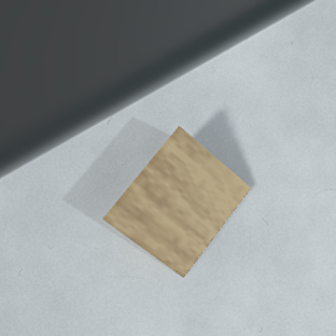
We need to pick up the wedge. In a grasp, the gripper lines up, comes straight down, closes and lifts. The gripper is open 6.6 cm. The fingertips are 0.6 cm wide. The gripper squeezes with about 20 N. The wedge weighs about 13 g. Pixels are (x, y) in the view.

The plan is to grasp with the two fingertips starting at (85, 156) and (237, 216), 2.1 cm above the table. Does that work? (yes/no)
no
